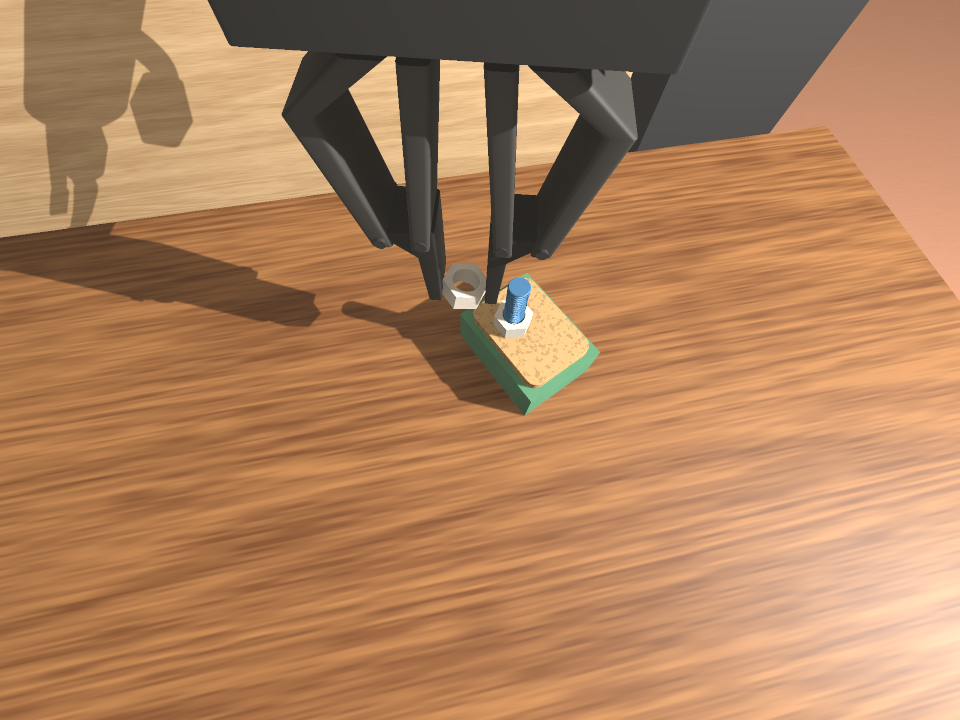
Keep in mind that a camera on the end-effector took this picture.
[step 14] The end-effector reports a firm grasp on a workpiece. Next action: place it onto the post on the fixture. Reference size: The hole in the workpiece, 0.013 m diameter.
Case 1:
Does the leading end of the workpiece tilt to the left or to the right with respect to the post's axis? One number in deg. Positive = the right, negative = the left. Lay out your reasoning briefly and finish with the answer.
Leading end at (463, 292)
10 mm back along its center line: (466, 280)
If it were straight, that would be at (462, 280)
The difference has a component of 3.2 px to the right
At about 2.13 px/mm, that's 3.2 / 2.13 = 1.5 mm
Its rear end leans asin(1.5 / 10) = 9° that way, so its leading end points to the left
Answer: -9

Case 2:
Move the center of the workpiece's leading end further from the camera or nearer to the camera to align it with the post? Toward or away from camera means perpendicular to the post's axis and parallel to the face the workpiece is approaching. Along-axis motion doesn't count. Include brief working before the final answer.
Leading end at (463, 292), post at (519, 286)
Gap along the axis ≈ 1.9 mm
Pushed straight on, it lands at (463, 294)
Its miss has a component of 13.2 px nearer to the camera
Scale that way ≈ 1.71 px/mm
Offset = 13.2 / 1.71 = 7.7 mm
Answer: Further

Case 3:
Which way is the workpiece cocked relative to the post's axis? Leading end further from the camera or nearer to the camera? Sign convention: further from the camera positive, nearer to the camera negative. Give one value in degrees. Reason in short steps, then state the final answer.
If it were straight, the workpiece would be seen about 33° from end-on
It's seen about 36° from end-on
Its rear end leans 36 - 33 = 3° further from the camera, so its leading end points nearer to the camera
Answer: -3
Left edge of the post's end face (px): (508, 285)
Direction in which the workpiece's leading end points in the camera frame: [-0.17, 0.41, 0.89]
